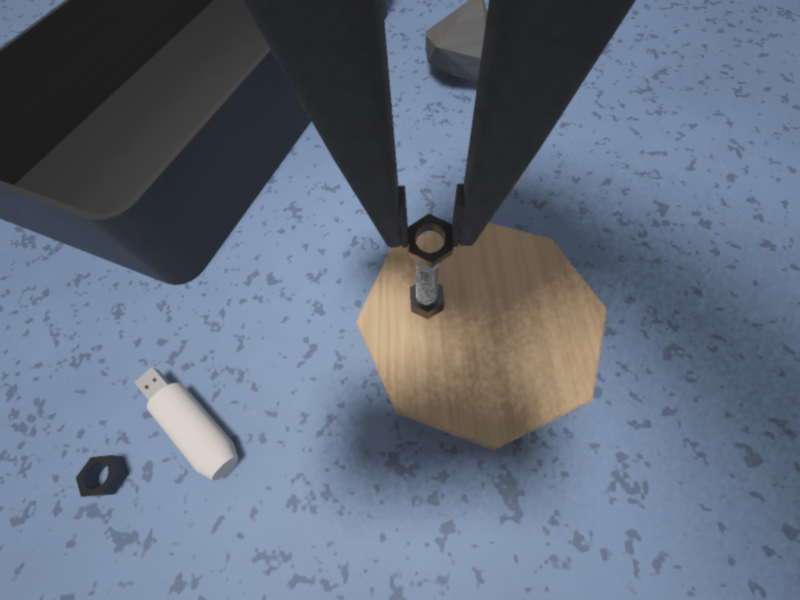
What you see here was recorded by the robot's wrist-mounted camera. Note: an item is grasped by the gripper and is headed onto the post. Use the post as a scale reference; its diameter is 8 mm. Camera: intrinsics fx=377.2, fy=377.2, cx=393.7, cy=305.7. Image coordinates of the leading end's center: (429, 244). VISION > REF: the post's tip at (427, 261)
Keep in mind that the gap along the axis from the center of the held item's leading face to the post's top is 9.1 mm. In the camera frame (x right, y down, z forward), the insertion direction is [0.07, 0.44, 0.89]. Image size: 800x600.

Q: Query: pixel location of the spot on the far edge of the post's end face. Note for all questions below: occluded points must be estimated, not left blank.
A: (427, 251)
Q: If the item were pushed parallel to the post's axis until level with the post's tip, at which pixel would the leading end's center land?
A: (429, 260)
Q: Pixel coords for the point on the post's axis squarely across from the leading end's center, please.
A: (427, 245)
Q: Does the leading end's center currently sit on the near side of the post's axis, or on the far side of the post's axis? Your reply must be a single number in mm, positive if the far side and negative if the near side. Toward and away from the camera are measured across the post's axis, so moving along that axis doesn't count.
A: 0.2
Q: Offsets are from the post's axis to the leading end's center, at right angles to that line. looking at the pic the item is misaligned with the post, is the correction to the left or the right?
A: to the left
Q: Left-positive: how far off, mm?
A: -0.7 mm
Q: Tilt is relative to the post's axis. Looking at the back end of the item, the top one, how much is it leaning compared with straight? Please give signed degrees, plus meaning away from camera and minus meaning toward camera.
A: -20°
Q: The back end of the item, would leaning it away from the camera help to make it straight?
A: Yes
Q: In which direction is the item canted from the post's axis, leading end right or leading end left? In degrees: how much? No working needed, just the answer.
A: 0°
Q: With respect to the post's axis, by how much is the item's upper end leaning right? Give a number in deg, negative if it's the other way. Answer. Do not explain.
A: 0
